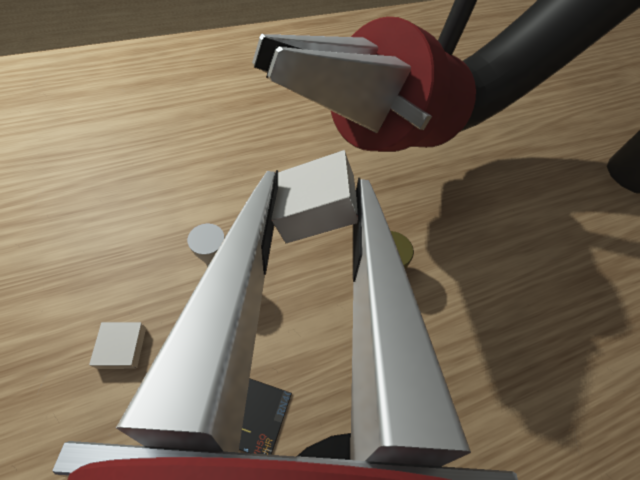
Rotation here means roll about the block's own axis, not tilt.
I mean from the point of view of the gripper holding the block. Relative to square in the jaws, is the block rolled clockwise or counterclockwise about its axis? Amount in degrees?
Counterclockwise, 25 degrees

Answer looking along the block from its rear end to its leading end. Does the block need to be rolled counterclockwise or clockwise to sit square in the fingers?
Clockwise

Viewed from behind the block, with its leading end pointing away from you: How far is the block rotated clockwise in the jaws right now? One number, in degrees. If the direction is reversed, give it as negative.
-25

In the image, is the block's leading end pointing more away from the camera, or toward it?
Away
